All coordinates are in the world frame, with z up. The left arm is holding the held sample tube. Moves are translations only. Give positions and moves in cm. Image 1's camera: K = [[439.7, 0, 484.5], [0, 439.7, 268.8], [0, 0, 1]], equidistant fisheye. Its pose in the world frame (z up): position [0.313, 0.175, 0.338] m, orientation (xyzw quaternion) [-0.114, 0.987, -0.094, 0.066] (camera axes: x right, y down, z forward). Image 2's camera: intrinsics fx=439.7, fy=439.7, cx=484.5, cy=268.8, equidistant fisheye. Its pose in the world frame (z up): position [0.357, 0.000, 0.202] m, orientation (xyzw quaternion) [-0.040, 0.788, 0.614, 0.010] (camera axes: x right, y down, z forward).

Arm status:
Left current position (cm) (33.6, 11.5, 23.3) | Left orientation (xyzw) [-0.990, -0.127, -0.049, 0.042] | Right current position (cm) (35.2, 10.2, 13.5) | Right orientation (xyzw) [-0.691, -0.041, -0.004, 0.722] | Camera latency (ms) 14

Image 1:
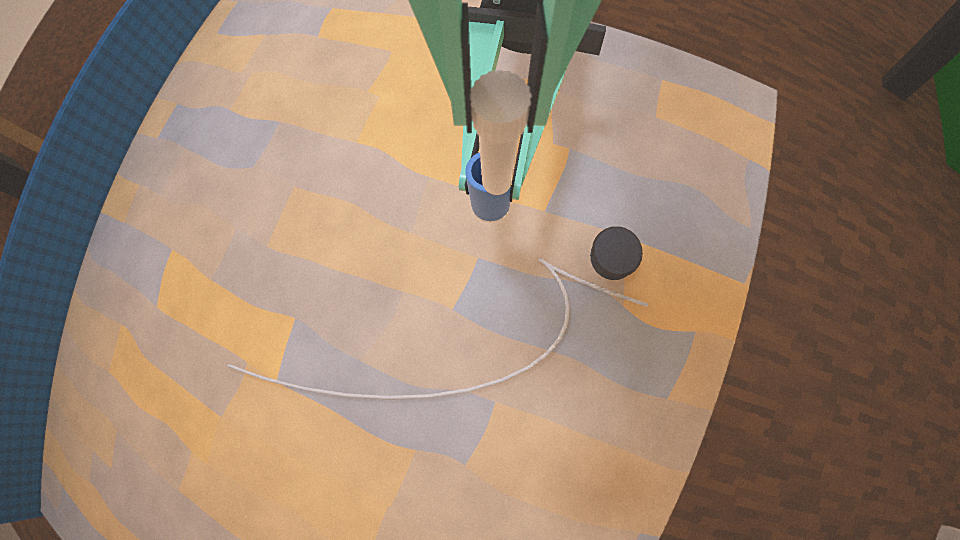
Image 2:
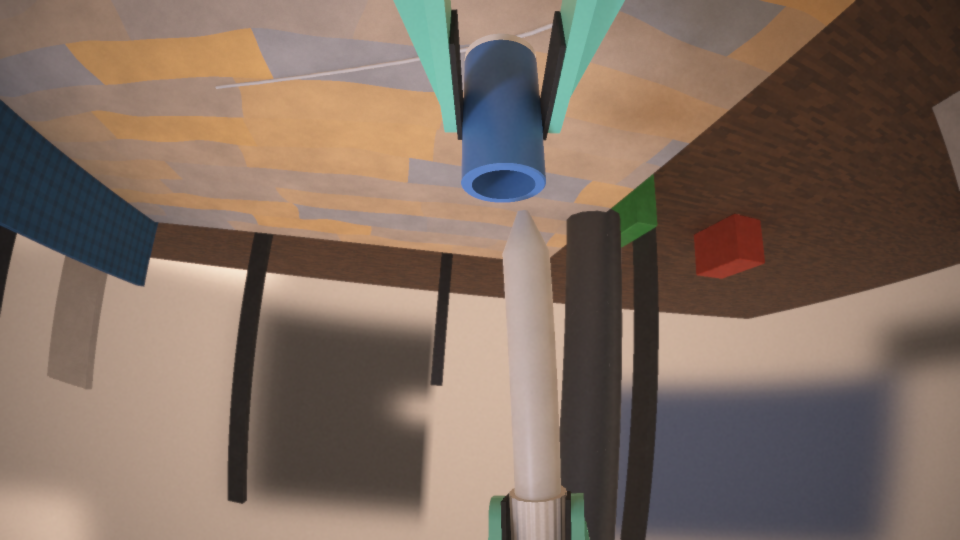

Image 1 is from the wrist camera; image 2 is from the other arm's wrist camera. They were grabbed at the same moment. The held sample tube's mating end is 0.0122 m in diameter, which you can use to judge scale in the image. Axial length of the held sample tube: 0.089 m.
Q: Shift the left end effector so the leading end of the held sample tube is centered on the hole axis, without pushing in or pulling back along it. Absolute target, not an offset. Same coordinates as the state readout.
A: (34.2, 10.6, 23.3)
